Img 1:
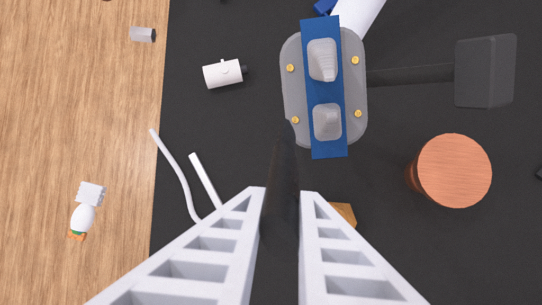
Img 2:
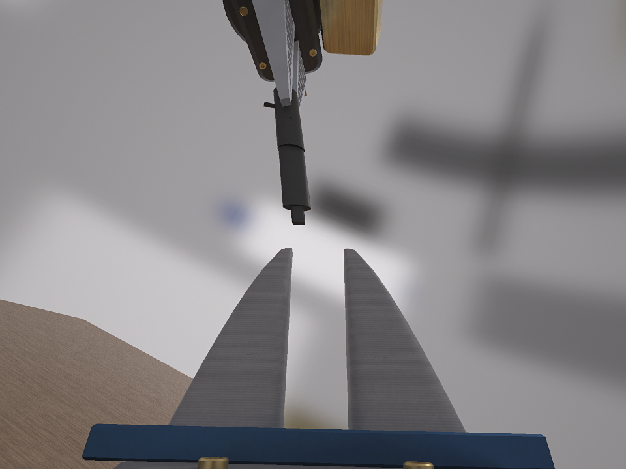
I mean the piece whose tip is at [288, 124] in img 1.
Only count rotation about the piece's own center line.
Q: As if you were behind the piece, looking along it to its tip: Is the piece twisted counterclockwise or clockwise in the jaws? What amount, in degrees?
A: 29° counterclockwise

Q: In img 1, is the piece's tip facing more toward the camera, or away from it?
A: away

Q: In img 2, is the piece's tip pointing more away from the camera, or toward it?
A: toward

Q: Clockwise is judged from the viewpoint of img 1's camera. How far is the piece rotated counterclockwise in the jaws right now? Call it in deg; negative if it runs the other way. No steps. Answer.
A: 29

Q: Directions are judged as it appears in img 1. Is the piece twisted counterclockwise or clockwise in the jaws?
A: counterclockwise

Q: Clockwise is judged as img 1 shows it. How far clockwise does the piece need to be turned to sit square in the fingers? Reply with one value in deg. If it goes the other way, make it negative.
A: 29
